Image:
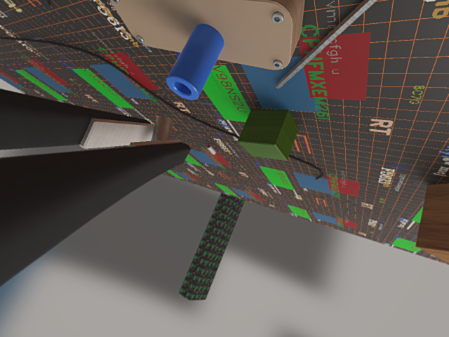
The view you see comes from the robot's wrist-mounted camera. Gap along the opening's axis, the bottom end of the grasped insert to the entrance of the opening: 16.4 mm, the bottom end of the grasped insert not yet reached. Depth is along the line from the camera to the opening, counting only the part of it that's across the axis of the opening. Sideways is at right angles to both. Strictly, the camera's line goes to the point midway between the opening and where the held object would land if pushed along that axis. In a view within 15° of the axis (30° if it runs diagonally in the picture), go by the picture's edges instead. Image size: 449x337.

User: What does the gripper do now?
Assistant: Swing the grasped insert's rear end 12.3° left and 16.7° away from the camera, pivoting on its tip. Move the grasped insert 0.6 mm toward the camera. Then slide it straight in.
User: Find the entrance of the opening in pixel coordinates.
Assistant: (182,89)
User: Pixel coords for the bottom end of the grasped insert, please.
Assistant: (164,120)
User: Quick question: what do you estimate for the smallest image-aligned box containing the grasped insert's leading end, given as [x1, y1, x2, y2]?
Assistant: [156, 115, 173, 125]
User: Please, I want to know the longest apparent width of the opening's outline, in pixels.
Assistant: 20
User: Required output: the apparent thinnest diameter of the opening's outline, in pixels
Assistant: 8
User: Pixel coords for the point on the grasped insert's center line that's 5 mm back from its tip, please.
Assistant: (162,130)
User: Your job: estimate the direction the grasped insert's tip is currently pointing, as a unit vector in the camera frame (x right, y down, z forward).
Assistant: [0.08, -0.90, 0.43]
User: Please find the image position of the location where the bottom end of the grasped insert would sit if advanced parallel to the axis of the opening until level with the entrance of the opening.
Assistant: (181,89)
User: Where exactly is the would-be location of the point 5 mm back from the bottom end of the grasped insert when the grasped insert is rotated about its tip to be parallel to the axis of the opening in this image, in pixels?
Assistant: (159,131)
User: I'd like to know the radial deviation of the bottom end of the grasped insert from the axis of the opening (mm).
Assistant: 0.6
